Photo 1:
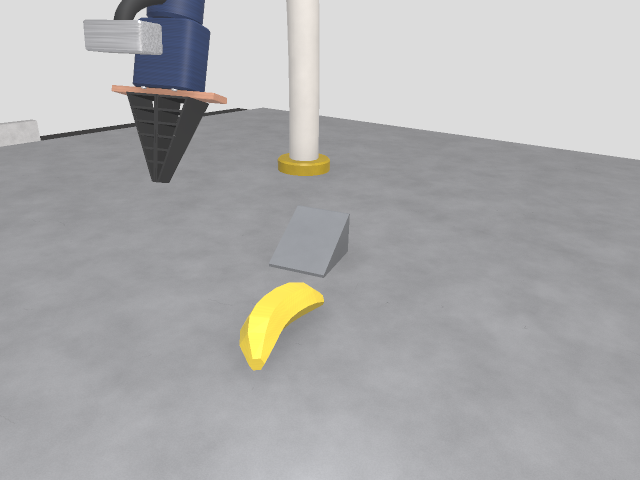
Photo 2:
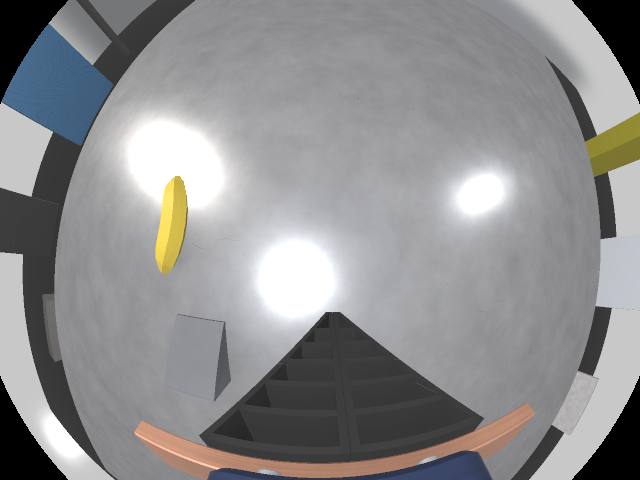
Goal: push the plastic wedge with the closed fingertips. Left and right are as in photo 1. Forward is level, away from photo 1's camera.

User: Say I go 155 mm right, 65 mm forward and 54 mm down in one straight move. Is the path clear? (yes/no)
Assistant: no
